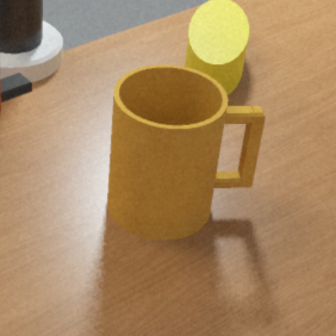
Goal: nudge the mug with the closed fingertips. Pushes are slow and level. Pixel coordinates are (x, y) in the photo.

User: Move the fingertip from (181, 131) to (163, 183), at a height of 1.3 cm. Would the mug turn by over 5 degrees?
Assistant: Yes.
